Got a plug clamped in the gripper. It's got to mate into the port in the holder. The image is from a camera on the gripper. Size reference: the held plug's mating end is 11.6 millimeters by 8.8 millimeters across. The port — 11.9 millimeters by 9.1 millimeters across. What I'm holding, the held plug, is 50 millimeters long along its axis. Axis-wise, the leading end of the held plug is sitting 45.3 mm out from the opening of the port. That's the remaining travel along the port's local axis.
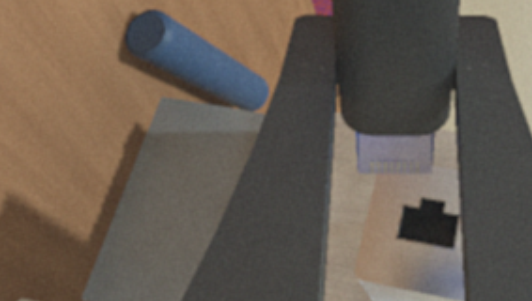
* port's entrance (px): (428, 226)
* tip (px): (395, 155)
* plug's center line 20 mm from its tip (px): (395, 82)
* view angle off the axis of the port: 16 degrees
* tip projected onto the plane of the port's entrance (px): (422, 234)

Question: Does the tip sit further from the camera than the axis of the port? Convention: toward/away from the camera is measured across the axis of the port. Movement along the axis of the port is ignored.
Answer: no

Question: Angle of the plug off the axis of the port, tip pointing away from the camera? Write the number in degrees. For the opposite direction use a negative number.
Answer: -8

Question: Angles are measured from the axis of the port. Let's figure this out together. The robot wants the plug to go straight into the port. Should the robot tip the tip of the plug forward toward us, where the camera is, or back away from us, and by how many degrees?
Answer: Back away from us, 8 degrees.

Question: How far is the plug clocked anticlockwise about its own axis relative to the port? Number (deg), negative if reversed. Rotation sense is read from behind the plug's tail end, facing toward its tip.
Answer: 13

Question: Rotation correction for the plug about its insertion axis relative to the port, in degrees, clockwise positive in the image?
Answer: +13
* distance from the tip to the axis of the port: 1.8 mm
